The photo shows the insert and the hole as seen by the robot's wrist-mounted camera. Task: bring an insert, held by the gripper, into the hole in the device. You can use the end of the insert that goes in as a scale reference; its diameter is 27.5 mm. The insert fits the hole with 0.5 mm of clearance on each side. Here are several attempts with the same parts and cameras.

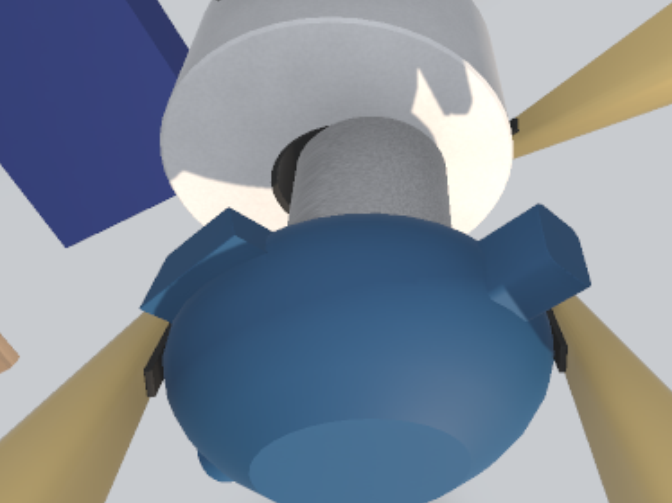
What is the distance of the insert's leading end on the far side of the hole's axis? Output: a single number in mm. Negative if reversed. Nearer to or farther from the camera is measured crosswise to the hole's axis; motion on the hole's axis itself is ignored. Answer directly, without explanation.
-5.3
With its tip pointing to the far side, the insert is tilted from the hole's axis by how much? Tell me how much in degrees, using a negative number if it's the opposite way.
0
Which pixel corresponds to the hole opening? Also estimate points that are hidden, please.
(352, 184)
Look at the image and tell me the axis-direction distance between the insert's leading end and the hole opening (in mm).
1.5 mm

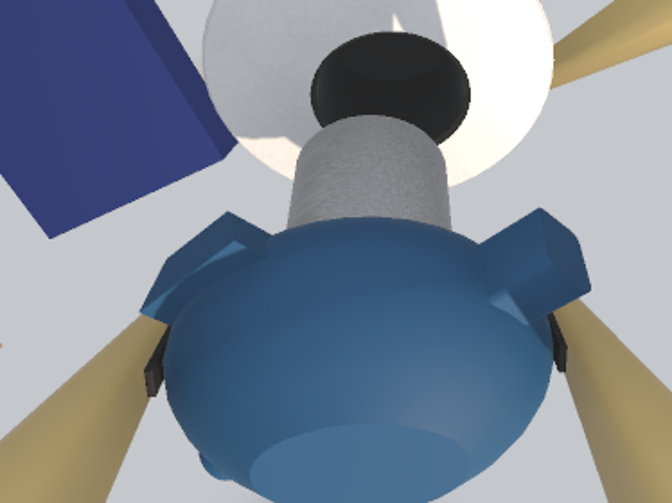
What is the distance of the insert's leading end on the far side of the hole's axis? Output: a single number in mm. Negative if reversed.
8.1
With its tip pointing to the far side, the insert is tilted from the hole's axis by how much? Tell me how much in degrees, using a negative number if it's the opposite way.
-1
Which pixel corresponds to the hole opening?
(391, 99)
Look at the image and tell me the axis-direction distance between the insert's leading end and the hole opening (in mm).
10.6 mm

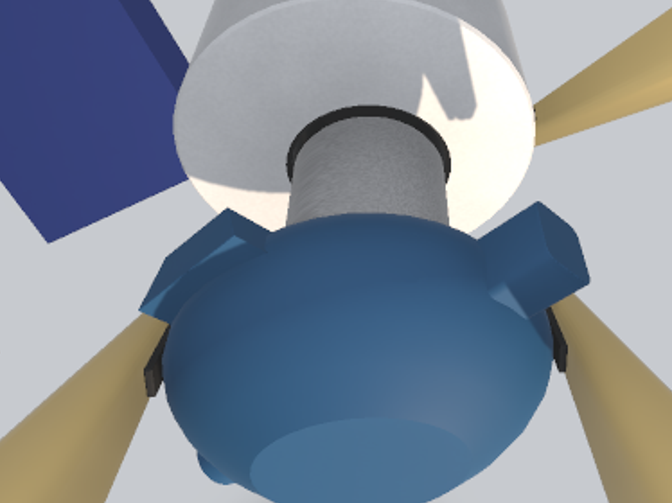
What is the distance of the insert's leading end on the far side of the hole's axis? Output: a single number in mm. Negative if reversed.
0.0
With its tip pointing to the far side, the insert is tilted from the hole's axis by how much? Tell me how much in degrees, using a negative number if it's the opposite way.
0
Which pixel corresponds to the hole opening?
(370, 168)
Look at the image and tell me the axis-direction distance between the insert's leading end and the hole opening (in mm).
0.5 mm

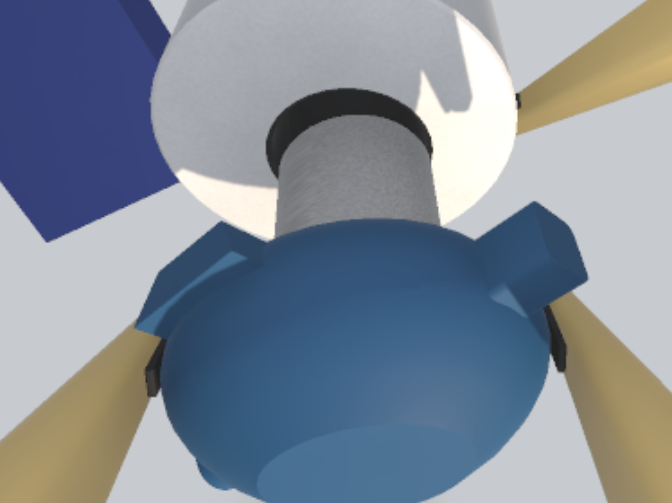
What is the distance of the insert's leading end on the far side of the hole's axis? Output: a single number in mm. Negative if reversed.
1.7
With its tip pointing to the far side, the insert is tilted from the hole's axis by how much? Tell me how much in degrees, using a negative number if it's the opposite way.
-2
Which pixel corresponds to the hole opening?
(350, 153)
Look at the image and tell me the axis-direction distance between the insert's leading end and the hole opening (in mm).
1.9 mm

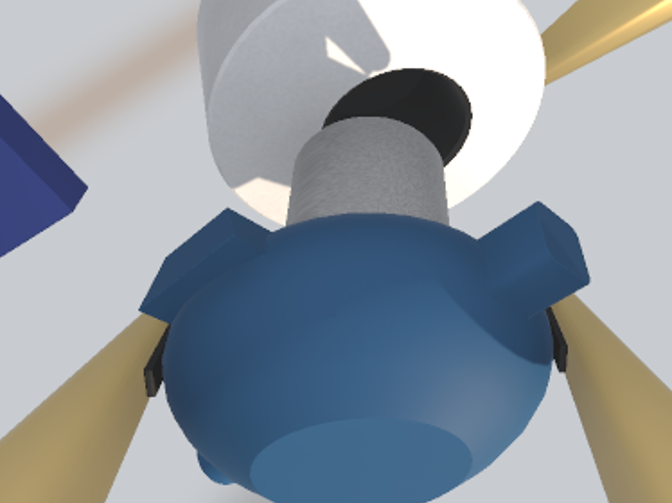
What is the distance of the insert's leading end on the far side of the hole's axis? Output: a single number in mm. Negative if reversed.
0.8
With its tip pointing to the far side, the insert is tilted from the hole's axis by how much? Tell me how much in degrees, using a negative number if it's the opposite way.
4
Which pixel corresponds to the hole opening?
(398, 133)
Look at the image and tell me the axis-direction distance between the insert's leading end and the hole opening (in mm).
5.5 mm

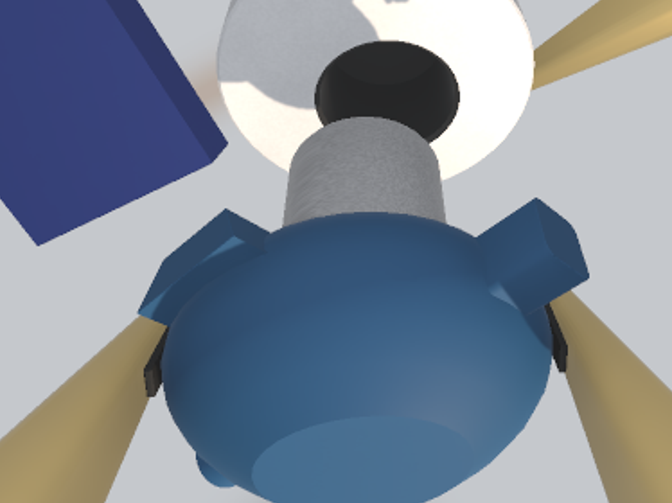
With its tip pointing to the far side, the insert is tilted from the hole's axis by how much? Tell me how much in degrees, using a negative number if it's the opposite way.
0
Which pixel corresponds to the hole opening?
(388, 101)
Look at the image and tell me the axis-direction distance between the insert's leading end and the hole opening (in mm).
20.7 mm

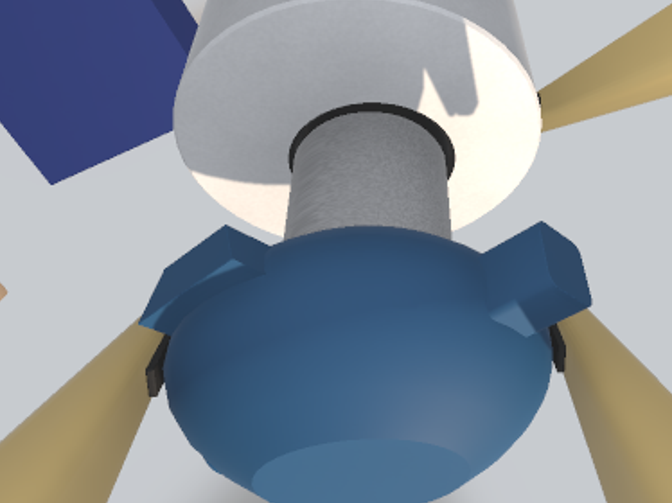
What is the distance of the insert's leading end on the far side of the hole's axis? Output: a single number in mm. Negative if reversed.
-0.2
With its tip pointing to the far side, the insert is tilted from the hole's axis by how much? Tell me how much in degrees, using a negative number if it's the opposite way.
0
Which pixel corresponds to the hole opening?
(373, 162)
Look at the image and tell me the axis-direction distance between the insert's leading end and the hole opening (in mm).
0.2 mm

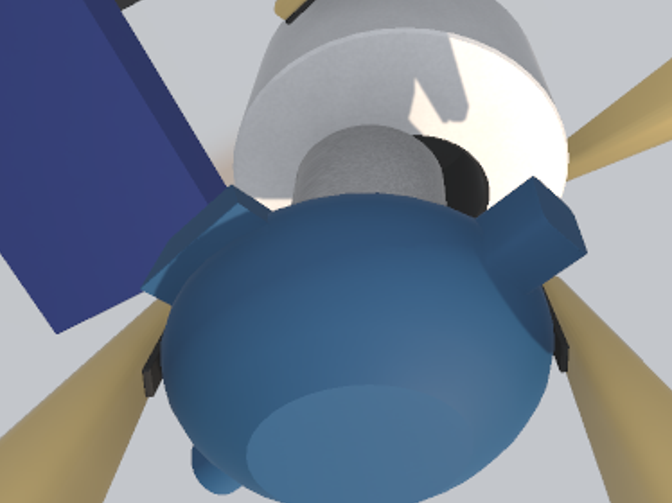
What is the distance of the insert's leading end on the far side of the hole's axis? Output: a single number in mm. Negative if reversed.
-5.9
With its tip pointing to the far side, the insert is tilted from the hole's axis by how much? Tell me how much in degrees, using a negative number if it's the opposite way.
0
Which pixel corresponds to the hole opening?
(413, 198)
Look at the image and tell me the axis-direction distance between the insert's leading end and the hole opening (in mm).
1.9 mm
